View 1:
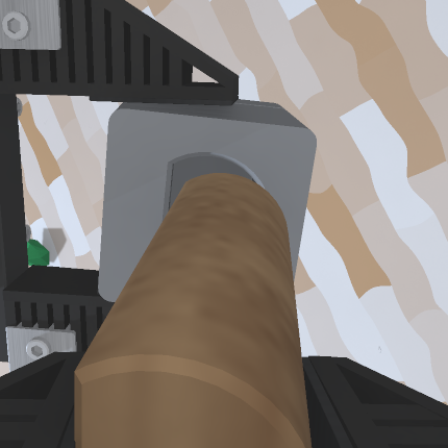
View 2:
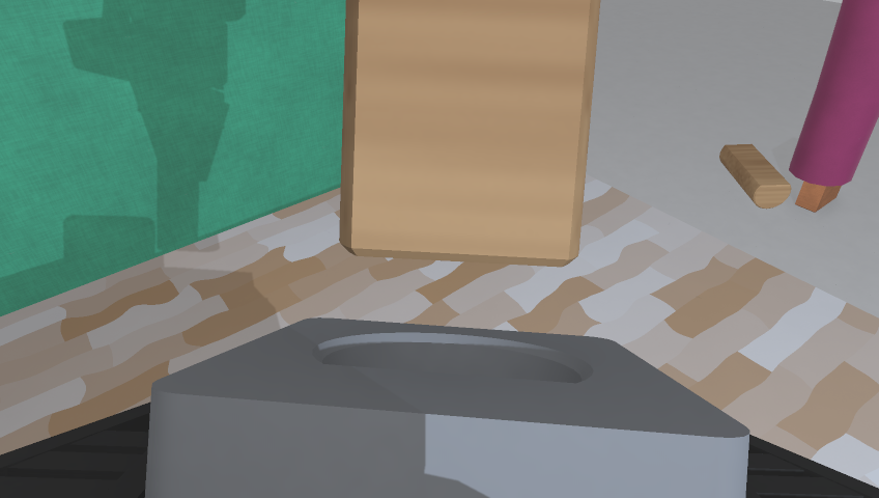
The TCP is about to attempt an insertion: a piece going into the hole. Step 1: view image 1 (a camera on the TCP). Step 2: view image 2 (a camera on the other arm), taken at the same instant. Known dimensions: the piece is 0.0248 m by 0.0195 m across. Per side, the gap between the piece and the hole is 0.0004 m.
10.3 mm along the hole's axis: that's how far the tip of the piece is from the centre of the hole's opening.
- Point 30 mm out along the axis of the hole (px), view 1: (208, 280)
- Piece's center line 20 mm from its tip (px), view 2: (469, 56)
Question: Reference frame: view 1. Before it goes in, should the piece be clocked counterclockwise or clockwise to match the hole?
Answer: clockwise
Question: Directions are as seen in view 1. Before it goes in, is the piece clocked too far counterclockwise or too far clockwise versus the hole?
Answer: counterclockwise
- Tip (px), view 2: (457, 252)
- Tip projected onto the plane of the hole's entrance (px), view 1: (218, 219)
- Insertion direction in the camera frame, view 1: [-0.04, -0.28, 0.96]
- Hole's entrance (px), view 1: (204, 218)
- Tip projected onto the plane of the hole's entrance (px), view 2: (451, 349)
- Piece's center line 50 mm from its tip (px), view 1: (182, 399)
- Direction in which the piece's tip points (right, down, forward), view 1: [0.09, -0.26, 0.96]
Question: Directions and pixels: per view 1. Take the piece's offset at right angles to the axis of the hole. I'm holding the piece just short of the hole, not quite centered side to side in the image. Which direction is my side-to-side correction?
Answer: Leftward.
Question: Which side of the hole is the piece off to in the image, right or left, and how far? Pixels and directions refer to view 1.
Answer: Right, 3 mm
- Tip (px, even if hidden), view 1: (221, 236)
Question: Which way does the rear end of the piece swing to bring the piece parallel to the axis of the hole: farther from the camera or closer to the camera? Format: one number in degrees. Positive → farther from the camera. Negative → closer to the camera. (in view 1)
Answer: 2
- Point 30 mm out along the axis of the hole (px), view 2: (470, 56)
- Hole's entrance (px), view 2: (451, 355)
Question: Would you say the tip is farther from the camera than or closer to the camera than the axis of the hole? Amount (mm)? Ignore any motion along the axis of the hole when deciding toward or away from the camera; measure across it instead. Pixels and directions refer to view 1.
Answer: Farther, 1 mm
